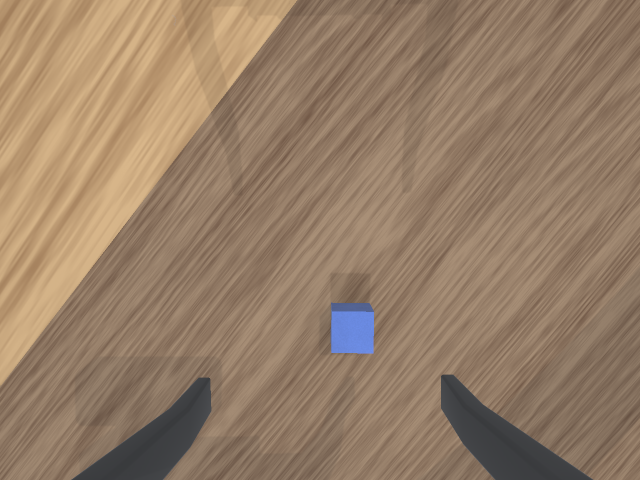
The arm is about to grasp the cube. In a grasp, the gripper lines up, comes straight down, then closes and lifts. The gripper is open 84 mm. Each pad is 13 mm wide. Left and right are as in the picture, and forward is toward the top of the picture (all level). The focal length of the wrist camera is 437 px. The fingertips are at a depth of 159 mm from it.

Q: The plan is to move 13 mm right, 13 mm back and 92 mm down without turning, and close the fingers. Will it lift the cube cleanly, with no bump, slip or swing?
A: Yes

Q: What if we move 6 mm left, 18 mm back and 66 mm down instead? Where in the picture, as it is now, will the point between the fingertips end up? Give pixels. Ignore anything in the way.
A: (312, 376)

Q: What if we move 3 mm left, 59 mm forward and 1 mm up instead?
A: (317, 231)
